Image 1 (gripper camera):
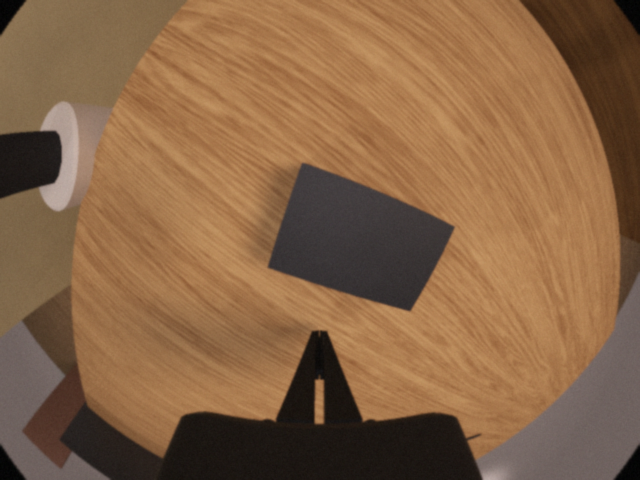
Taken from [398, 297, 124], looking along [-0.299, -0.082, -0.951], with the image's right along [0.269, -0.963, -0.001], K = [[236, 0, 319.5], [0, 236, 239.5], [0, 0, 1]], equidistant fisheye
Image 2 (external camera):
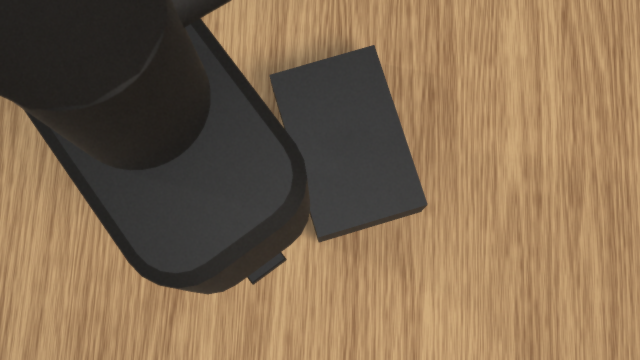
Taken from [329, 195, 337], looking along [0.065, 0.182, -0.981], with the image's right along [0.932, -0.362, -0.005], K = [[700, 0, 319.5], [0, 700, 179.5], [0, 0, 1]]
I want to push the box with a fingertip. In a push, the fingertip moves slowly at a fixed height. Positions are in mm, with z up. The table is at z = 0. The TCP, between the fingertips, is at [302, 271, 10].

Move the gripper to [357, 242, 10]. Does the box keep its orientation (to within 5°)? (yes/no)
no
